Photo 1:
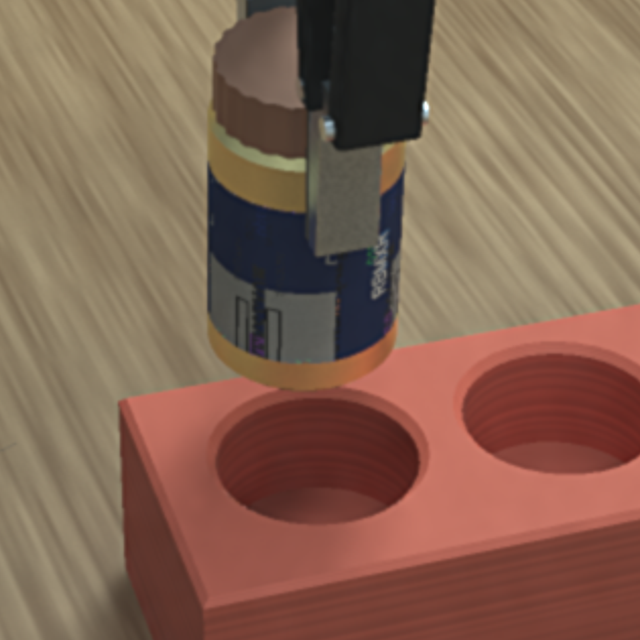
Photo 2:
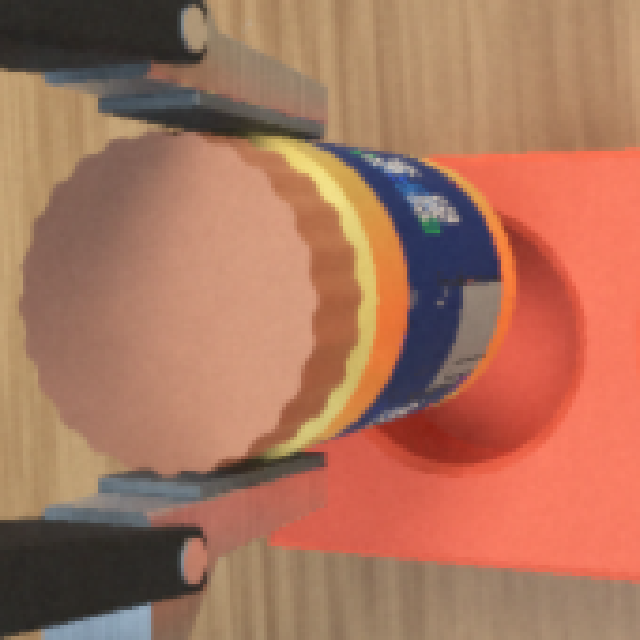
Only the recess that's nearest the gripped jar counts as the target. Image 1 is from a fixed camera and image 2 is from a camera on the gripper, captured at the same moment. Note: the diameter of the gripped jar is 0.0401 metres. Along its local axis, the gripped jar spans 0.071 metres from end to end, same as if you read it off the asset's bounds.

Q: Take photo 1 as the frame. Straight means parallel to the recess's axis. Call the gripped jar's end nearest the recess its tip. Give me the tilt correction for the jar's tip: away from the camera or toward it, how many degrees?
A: Toward the camera, 2°
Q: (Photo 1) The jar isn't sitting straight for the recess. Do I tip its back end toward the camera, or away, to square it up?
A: Away
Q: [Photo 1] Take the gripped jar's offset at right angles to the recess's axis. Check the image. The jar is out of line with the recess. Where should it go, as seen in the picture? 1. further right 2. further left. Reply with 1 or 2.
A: 1
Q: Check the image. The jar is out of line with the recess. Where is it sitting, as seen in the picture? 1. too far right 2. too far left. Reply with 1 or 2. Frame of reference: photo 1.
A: 2
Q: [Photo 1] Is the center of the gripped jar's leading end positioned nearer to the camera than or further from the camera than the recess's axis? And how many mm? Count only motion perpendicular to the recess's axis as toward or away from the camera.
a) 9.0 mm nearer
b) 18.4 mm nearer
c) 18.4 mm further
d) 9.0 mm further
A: d
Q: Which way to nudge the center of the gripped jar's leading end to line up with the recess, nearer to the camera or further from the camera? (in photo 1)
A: nearer
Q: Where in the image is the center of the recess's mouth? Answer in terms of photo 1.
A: x=318, y=452
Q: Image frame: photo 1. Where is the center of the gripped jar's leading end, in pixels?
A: x=302, y=337
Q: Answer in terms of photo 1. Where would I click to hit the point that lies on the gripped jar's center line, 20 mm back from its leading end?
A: x=303, y=261
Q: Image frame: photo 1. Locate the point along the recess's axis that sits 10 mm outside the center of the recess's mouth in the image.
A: x=318, y=415
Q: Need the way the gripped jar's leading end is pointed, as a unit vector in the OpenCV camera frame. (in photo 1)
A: [-0.05, 0.82, 0.56]
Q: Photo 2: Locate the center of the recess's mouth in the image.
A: x=450, y=340
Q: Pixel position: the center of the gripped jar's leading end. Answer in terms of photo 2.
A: x=396, y=283
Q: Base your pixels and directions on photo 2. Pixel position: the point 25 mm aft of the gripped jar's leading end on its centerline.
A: x=331, y=288
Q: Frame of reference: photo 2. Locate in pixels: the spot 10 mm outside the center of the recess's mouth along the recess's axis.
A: x=430, y=341
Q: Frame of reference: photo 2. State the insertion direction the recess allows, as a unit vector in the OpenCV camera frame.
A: [0.42, 0.00, 0.91]
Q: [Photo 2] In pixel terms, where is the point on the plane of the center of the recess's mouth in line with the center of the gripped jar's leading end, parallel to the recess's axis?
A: x=447, y=284
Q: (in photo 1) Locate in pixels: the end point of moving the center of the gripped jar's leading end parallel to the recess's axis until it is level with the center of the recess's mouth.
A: x=301, y=426
